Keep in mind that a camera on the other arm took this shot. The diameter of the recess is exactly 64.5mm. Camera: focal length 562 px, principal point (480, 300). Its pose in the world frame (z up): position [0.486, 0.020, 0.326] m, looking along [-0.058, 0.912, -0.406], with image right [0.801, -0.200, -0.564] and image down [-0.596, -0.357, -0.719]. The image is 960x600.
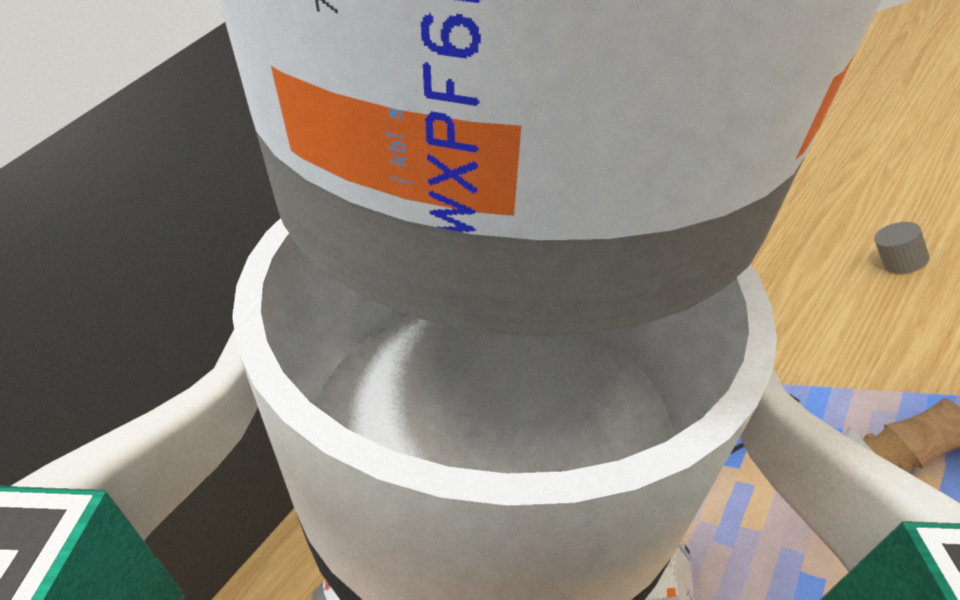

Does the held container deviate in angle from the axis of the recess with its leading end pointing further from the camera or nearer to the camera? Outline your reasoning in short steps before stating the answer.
Leading end at (518, 173)
20 mm back along its center line: (532, 11)
If it were straight, that would be at (533, 7)
The difference has a component of 3.0 px nearer to the camera
At about 2.4 px/mm, that's 3.0 / 2.4 = 1.2 mm
Its rear end leans asin(1.2 / 20) = 3° that way, so its leading end points further from the camera
Answer: Further
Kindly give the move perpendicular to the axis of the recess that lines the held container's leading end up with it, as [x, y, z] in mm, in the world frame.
[-3.0, -4.8, -0.1]
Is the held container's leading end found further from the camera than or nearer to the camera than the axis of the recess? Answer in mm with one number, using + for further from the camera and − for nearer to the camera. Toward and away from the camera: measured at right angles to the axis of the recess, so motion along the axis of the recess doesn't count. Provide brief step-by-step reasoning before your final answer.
Leading end at (518, 173), recess at (504, 267)
Gap along the axis ≈ 11.6 mm
Pushed straight in, it lands at (512, 244)
Its miss has a component of 23.4 px further from the camera
Scale that way ≈ 4.16 px/mm
Offset = 23.4 / 4.16 = 5.6 mm
Answer: 5.6
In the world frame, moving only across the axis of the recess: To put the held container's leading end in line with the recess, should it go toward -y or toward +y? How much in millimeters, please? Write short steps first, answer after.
Move to the right ≈ -0.9 mm, along [0.75, -0.27, -0.60]
Move further from the camera ≈ -5.6 mm, along [0.41, 0.90, 0.11]
y: -0.9 × -0.27 + -5.6 × 0.9 = -4.8 mm
Answer: -y, 4.8 mm
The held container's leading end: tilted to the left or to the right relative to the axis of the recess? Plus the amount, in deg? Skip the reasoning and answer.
0 degrees
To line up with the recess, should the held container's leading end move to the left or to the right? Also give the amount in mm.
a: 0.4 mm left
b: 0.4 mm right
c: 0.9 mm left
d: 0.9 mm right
c
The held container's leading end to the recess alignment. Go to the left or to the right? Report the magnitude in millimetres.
Left, 0.9 mm
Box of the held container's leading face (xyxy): [295, 81, 745, 333]
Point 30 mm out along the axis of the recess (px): (521, 38)
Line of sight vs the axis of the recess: 53 degrees
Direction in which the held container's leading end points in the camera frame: [-0.02, 0.71, 0.70]
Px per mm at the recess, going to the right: 7.2
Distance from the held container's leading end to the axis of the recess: 5.7 mm
